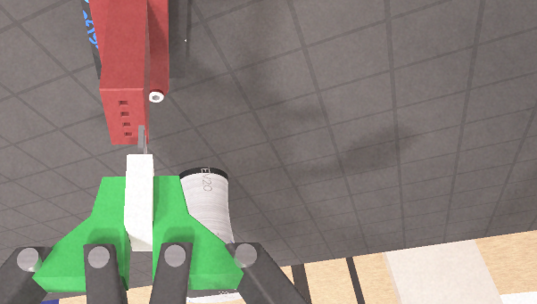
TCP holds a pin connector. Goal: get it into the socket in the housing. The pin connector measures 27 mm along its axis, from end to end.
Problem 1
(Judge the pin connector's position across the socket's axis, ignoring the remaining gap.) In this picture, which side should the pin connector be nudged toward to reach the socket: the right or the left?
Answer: It should be nudged toward the left.

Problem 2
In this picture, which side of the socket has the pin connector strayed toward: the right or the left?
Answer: It has strayed toward the right.

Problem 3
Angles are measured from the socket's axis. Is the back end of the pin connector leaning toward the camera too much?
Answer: No

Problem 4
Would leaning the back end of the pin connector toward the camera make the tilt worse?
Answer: No
